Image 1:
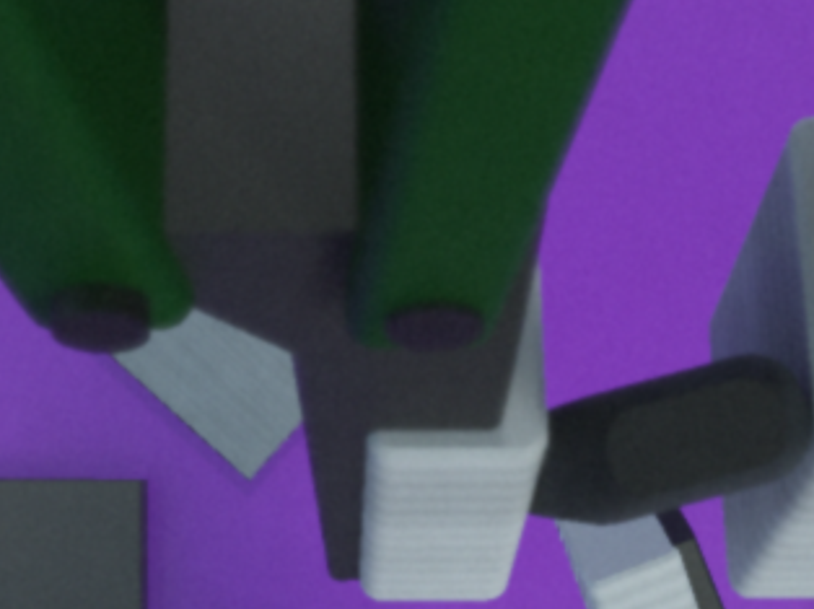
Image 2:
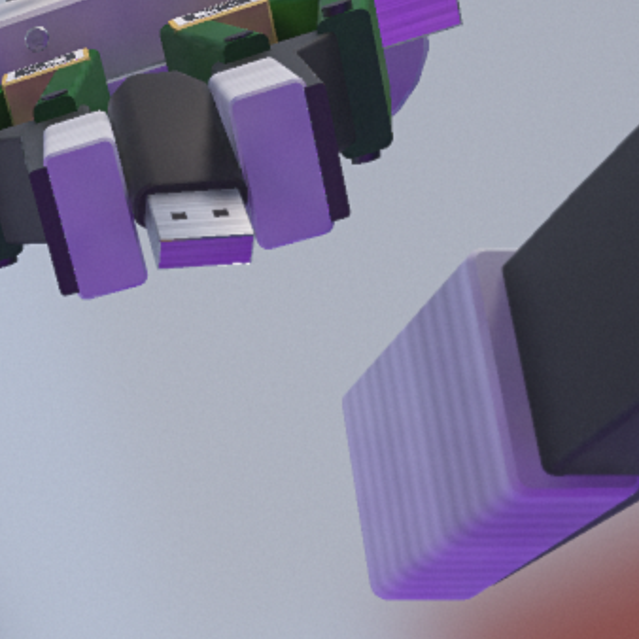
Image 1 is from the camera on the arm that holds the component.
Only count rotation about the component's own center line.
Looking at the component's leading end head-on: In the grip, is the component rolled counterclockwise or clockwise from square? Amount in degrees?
Clockwise, 15 degrees

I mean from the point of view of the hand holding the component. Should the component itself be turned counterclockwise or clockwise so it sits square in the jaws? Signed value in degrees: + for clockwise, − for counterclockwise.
+15

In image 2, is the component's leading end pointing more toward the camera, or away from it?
Toward

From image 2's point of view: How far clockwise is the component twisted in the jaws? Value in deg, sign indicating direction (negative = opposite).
+15
